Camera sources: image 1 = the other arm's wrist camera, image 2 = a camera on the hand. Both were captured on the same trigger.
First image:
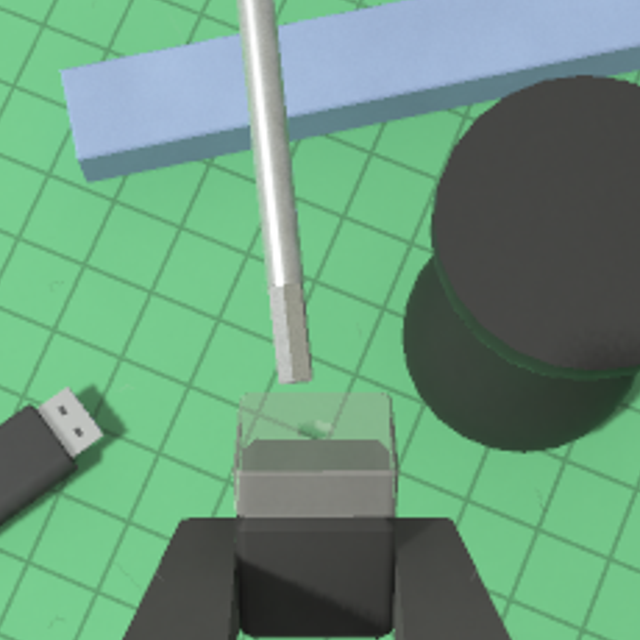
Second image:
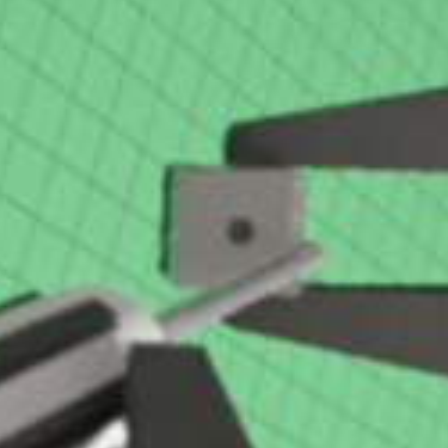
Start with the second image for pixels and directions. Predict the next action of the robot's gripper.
Tilt the grasped item's back end 27.7° to the right and 5.0° toward the top of the picture, pivoting on its tip. Turn it 7.2° anticlockwise, as seen from its back end. Shift the grasped item 8 mm to the left and 2 mm toward the top of the picture. Then push it straight in.
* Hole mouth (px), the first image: (315, 429)
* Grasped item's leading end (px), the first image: (296, 383)
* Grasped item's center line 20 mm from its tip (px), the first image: (275, 186)
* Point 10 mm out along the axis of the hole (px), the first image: (315, 349)
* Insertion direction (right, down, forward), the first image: [0.02, 0.85, 0.53]
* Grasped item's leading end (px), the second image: (311, 252)
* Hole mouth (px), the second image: (240, 231)
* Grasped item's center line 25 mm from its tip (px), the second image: (250, 283)
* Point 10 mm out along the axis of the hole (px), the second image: (251, 236)
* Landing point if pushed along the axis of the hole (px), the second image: (298, 247)
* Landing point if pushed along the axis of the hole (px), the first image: (297, 468)
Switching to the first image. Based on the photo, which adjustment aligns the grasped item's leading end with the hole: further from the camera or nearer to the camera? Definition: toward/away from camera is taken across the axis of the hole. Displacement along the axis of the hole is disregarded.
Further
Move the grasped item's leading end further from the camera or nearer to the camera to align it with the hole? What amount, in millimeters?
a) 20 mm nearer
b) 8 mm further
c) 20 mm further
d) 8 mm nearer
b
